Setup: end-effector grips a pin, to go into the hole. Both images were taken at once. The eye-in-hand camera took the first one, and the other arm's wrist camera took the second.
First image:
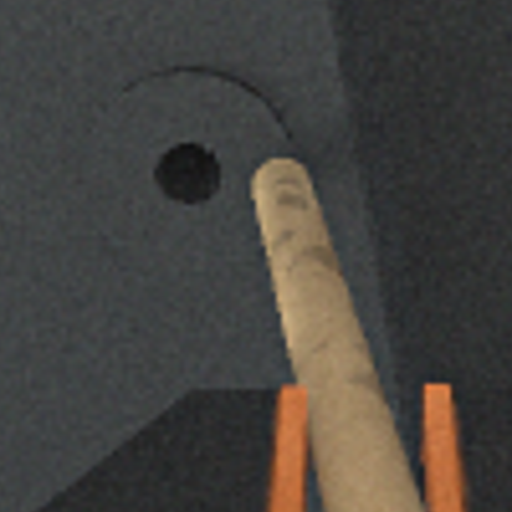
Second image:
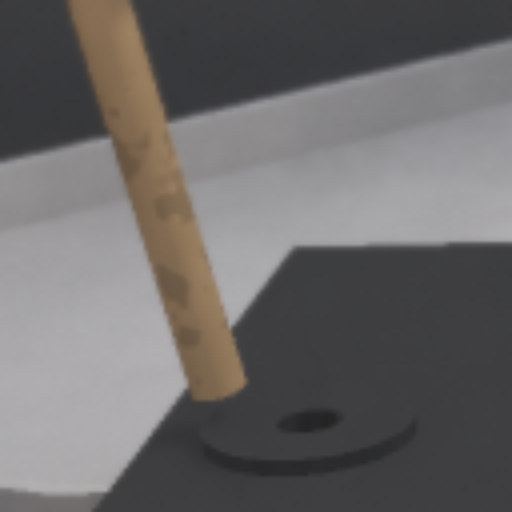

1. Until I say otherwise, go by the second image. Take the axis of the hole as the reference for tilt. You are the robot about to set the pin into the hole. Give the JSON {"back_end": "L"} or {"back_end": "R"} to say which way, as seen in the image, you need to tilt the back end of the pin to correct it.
{"back_end": "R"}
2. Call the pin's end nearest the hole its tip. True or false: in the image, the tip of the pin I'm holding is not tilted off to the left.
True
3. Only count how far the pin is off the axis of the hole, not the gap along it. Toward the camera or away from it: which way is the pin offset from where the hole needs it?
Away
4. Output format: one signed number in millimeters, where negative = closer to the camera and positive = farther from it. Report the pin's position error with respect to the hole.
3.3
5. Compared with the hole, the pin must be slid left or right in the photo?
Right
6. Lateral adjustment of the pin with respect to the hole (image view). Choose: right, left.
Right
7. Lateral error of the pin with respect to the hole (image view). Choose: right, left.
Left
